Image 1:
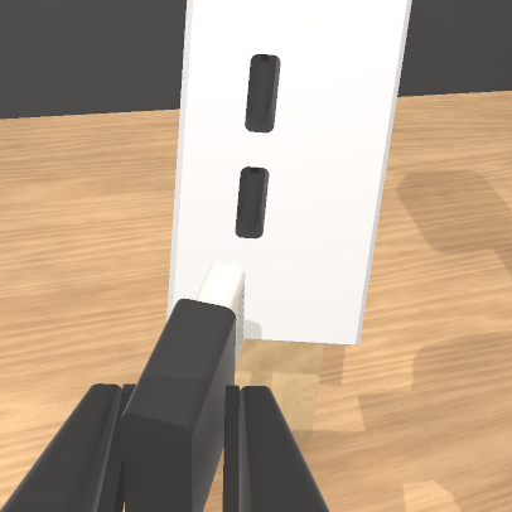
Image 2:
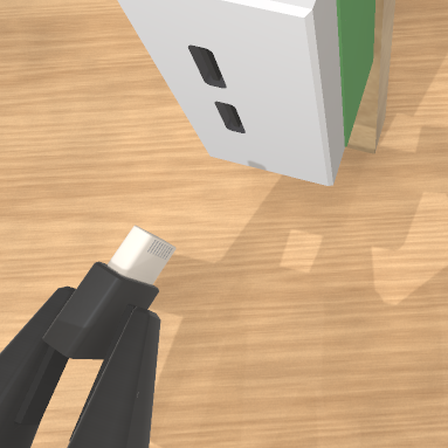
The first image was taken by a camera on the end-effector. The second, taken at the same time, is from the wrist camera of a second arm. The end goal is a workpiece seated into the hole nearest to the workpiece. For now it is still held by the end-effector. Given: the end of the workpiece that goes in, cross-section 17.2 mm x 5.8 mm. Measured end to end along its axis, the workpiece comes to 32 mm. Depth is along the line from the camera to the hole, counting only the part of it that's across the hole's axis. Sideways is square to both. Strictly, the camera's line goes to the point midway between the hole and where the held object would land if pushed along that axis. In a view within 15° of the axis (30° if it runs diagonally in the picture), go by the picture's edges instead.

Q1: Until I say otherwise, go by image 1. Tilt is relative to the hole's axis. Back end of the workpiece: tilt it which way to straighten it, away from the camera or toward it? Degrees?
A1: Toward the camera, 4°

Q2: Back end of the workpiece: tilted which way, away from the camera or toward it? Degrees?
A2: Away from the camera, 4°

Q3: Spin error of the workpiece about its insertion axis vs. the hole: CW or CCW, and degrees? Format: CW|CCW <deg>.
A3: CCW 3

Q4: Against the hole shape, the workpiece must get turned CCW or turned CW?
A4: CW

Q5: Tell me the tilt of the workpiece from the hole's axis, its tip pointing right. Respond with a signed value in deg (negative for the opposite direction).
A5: 15

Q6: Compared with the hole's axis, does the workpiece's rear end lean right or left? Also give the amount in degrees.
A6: 15° left

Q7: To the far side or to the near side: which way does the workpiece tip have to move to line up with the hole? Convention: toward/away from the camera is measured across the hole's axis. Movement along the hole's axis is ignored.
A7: Far side

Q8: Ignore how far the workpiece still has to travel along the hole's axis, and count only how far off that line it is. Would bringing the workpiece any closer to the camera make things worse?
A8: Yes

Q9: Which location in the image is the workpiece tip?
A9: (227, 305)

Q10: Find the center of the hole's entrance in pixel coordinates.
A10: (251, 203)

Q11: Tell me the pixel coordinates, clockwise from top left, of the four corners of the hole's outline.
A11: (240, 166), (269, 168), (262, 239), (234, 237)

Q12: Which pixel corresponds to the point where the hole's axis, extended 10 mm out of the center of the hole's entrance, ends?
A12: (252, 228)

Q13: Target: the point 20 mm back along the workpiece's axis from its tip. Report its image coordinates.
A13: (188, 405)

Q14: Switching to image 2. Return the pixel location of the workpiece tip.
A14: (156, 236)

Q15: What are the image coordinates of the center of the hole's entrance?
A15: (230, 118)

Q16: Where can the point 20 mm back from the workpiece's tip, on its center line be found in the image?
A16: (110, 306)

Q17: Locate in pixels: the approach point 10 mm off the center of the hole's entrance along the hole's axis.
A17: (218, 148)

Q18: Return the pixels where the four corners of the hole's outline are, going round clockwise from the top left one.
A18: (213, 100), (234, 105), (246, 134), (227, 129)

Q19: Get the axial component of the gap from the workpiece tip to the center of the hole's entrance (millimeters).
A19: 39

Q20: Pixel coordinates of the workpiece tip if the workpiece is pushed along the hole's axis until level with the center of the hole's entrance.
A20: (211, 108)

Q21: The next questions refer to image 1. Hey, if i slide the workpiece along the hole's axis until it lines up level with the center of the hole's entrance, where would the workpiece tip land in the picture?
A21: (230, 187)

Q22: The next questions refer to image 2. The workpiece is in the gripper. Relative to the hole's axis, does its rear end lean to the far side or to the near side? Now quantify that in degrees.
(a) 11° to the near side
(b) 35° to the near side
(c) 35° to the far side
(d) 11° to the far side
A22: d
